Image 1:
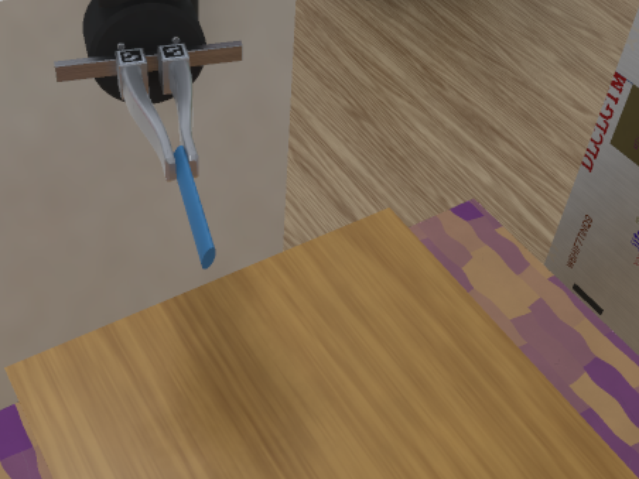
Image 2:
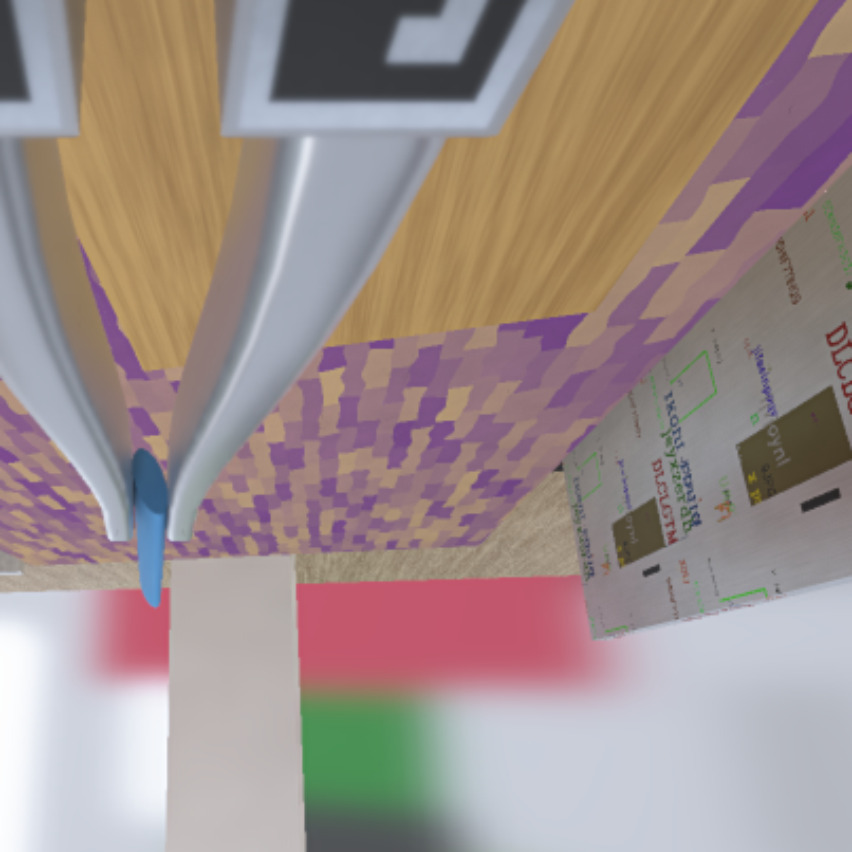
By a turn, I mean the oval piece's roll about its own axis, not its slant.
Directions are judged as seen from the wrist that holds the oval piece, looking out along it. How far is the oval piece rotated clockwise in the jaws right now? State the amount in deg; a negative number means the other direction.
-16.6
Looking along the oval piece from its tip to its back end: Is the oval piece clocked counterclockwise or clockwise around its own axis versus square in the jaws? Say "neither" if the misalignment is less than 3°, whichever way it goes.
Clockwise
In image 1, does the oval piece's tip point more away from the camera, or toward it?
Toward
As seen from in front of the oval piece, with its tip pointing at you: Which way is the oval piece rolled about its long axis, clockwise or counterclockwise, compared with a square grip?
Clockwise
